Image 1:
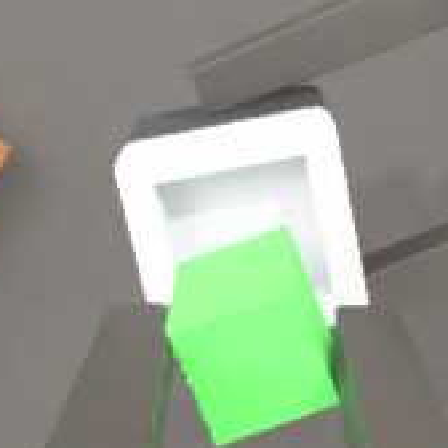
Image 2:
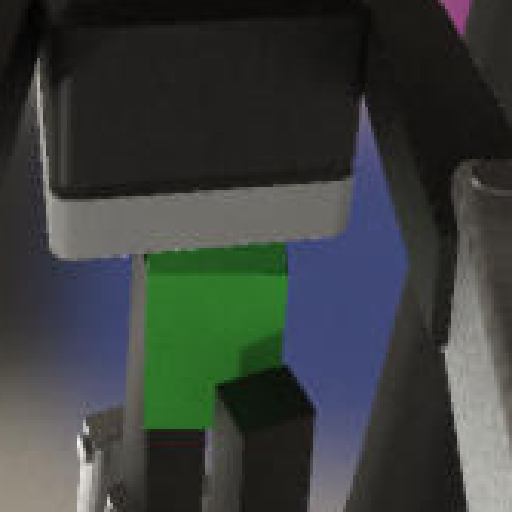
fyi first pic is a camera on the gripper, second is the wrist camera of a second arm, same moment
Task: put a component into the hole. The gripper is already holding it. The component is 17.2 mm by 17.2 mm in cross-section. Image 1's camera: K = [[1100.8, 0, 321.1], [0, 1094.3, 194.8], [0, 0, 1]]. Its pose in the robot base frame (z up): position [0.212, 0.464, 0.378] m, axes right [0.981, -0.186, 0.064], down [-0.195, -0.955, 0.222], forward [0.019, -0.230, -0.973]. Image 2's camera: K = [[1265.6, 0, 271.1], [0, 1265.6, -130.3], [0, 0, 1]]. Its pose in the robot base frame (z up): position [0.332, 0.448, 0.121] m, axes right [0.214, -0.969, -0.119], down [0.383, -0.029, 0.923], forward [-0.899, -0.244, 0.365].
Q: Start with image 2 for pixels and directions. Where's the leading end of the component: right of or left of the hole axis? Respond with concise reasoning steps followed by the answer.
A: Leading end at (217, 226), hole at (182, 160)
Gap along the axis ≈ 10.4 mm
Pushed straight in, it lands at (221, 158)
Its miss has a component of 39.0 px right
Scale that way ≈ 8.07 px/mm
Offset = 39.0 / 8.07 = 4.8 mm
Final answer: right

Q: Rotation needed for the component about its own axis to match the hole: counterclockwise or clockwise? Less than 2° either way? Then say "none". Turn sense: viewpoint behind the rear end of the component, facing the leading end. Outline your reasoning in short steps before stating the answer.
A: Across its leading end, its midline runs from (149, 225) to (284, 227)
Matched to the hole, that would run from (150, 232) to (282, 220)
So it's rolled about 9° counterclockwise
Final answer: clockwise

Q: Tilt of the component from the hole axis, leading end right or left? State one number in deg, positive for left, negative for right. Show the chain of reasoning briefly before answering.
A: Leading end at (217, 226)
20 mm back along its center line: (211, 348)
If it were straight, that would be at (209, 348)
The difference has a component of 1.6 px right
At about 7.49 px/mm, that's 1.6 / 7.49 = 0.2 mm
Its rear end leans asin(0.2 / 20) = 1° that way, so its leading end points left
Final answer: 1

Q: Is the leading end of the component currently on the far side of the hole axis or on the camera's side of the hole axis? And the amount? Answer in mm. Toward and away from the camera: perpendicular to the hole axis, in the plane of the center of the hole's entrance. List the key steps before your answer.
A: Image 2: leading end at (217, 226), hole at (182, 160)
Image 1: leading end at (253, 293), hole at (245, 241)
Let g be the gap along the axis, d the offset away from image 2's camera, and s the offset to the right in image 2
s ≈ 4.8 mm
In image 2 it looks 8.1 mm out along the axis: 0.81 g - 0.58 d + 0.01 s = 8.1
In image 1 it looks 1.2 mm across the axis (right is positive): -0.92 d + 0.39 s = 1.2
Solving: g = 10.5 mm, d = 0.7 mm
Final answer: 0.7 mm to the far side

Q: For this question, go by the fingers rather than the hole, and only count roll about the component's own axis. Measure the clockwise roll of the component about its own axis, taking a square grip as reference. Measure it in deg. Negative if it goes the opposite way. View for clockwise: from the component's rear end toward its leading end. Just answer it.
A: -22
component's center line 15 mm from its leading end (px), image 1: (254, 334)
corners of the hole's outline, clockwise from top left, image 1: (152, 183), (306, 153), (334, 296), (186, 325)
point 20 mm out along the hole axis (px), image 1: (245, 286)
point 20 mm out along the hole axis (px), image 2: (176, 288)
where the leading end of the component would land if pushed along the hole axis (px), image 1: (252, 269)
